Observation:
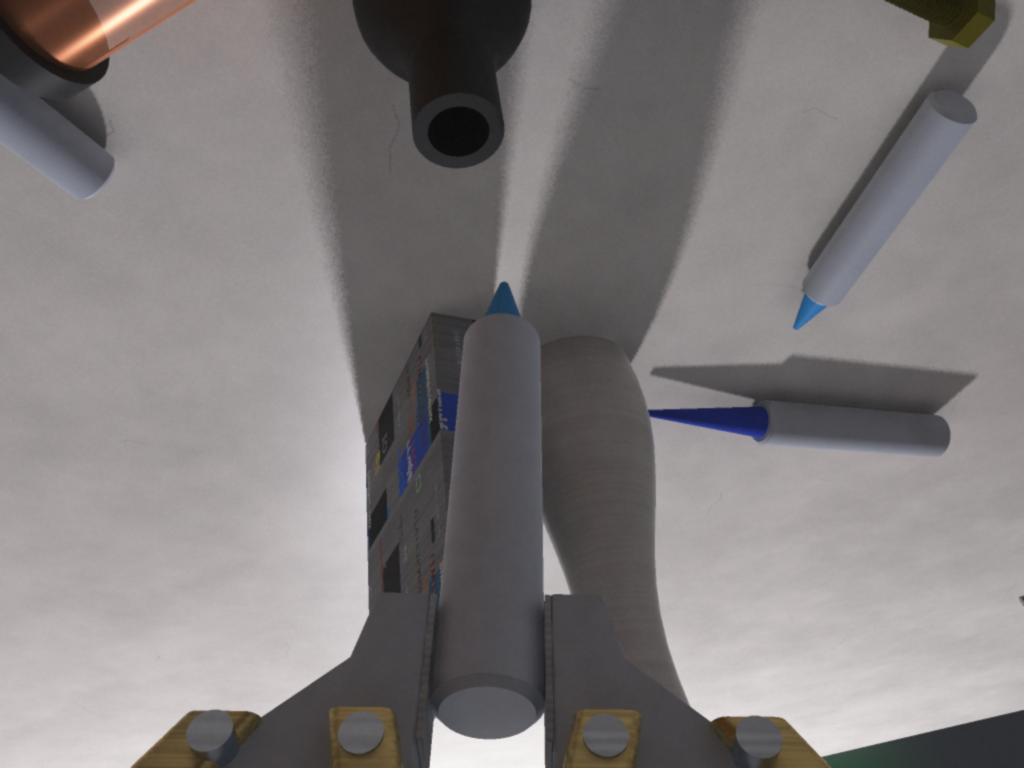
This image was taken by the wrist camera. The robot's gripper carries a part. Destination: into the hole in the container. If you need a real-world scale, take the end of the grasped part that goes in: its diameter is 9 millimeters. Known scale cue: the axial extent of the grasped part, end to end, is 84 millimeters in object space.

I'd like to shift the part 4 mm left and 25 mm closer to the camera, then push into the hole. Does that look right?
Not yet. Swing the part's tail end 6.0 degrees right and 14.9 degrees farther from the camera, pivoting on its tip. Then make that move, and push it straight in.
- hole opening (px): [458, 132]
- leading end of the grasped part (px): [504, 285]
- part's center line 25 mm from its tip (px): [500, 373]
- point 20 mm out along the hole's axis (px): [468, 216]
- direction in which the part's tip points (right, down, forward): [0.02, -0.64, 0.77]
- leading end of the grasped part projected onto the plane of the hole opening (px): [497, 238]
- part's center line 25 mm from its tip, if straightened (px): [520, 398]
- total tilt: 16.1 degrees
